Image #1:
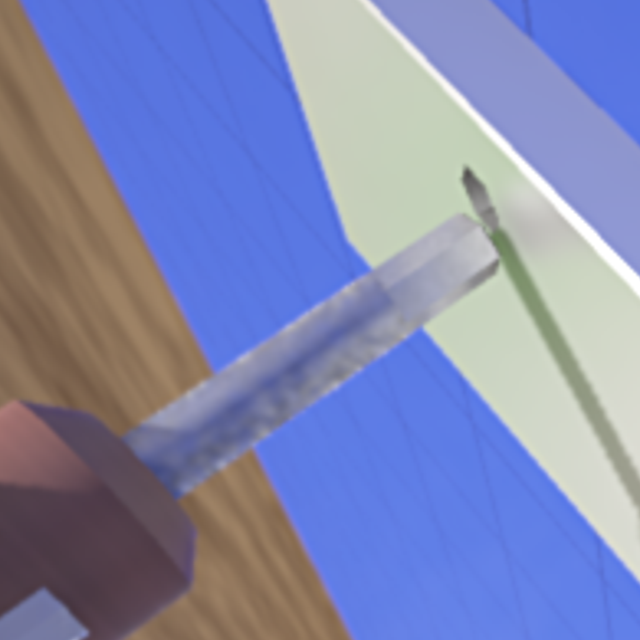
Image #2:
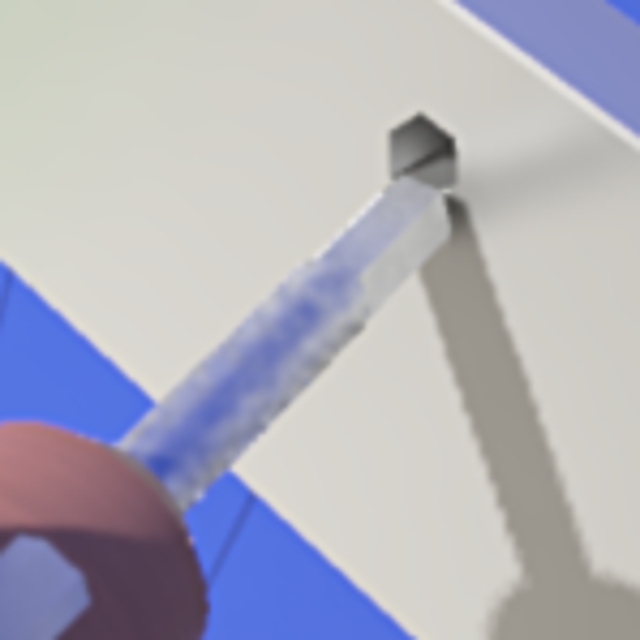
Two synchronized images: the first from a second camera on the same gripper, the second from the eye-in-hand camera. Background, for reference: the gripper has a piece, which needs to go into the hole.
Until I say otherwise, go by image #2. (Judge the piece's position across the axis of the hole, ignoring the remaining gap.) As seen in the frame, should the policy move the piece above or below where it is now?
Above
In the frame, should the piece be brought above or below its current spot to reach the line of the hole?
Above
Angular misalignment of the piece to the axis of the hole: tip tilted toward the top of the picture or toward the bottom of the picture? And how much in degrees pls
10° up
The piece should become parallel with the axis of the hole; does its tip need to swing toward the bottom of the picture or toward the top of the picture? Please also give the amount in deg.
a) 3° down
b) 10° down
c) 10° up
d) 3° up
b
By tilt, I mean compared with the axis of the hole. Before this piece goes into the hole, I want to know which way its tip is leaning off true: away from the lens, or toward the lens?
Away from the lens
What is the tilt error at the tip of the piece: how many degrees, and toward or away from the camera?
3° away from the camera
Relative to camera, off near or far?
Far
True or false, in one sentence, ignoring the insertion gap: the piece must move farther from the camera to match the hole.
False, it must not move farther from the camera.
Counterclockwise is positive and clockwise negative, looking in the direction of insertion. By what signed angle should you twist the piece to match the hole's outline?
-8°
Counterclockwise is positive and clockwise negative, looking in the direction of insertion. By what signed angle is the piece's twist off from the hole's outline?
+8°
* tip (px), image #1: (481, 241)
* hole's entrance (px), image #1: (480, 200)
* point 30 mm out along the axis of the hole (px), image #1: (118, 363)
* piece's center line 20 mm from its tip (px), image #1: (279, 379)
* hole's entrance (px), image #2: (422, 159)
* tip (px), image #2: (415, 212)
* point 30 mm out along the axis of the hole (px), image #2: (70, 372)
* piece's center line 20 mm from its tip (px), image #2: (234, 394)
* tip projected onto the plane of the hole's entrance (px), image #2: (430, 203)
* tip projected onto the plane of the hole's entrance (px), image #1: (496, 233)
